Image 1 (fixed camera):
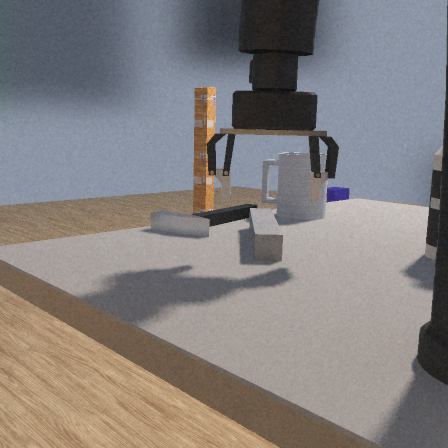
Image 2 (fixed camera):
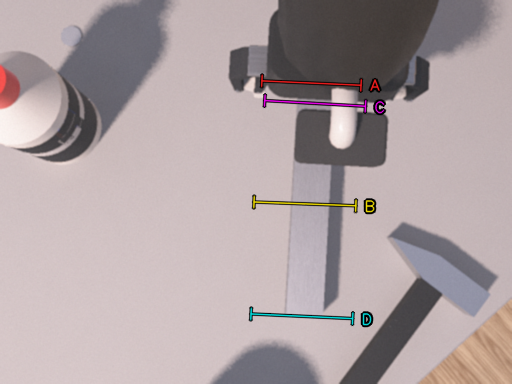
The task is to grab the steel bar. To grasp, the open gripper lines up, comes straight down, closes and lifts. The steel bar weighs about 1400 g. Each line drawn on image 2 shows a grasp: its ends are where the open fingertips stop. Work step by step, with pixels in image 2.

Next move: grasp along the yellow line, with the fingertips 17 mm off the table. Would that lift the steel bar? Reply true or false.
Open fingertips: (254, 201) and (355, 205)
Way in: clear.
The fingers overlap it by 13 mm from their tips.
Width at the pads: 30 mm
Once gripped, the pads press on it head-on.
Weight: about 1400 g
Center of mass: (309, 204), 1 mm horizontally from the middle of where it's gripped
The pads can hold that.
Answer: true
